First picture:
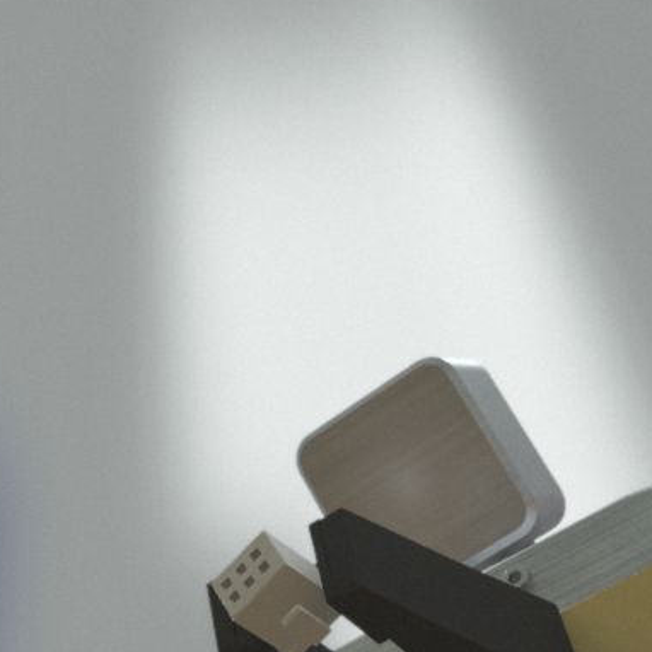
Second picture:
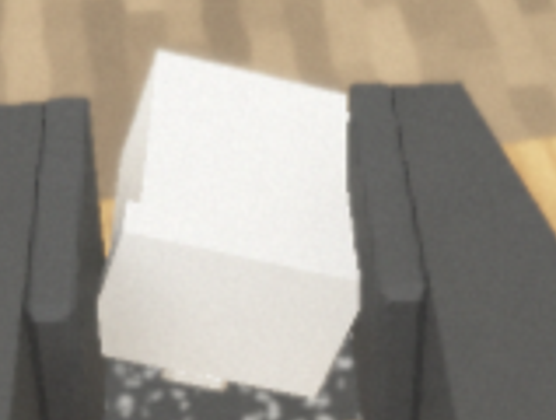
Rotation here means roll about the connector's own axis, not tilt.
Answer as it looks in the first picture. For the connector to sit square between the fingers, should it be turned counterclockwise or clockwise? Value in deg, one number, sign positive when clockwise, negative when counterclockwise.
17.8
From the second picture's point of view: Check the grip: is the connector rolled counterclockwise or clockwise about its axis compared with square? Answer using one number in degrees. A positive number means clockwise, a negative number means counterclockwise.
17.8
